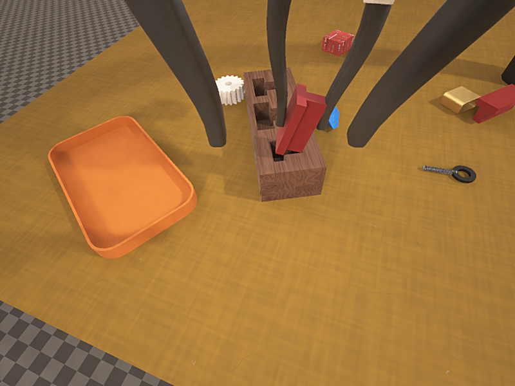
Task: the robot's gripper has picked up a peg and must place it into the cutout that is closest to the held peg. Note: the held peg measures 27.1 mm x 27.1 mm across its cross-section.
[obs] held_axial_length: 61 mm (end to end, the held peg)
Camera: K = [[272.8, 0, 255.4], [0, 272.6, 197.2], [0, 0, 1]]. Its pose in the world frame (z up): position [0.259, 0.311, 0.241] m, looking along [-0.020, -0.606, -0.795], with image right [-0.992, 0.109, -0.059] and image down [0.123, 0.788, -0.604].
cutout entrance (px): (286, 149)
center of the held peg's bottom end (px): (288, 146)
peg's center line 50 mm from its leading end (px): (307, 107)
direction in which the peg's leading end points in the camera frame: [-0.22, 0.50, 0.84]
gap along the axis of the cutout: 5 mm
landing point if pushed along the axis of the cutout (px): (288, 149)
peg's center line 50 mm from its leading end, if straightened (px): (291, 102)
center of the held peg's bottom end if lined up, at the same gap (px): (286, 145)

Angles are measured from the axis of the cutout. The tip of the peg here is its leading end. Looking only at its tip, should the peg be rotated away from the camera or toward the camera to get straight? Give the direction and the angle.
Toward the camera, 5°

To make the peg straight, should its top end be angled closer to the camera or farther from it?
It should be angled farther from the camera.

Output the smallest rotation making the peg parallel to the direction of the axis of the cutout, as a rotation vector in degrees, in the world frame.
[8, 15, 0]

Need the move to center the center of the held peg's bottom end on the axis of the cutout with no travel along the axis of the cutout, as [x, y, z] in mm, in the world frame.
[2.3, -1.4, 0.0]

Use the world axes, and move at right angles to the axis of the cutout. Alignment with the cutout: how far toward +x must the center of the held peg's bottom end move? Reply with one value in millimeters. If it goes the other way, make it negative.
2

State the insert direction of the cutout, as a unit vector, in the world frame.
[0.00, 0.00, -1.00]

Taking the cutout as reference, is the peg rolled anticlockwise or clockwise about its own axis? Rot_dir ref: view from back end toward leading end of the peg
clockwise

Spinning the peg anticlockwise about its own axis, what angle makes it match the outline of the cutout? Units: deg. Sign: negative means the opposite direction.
11
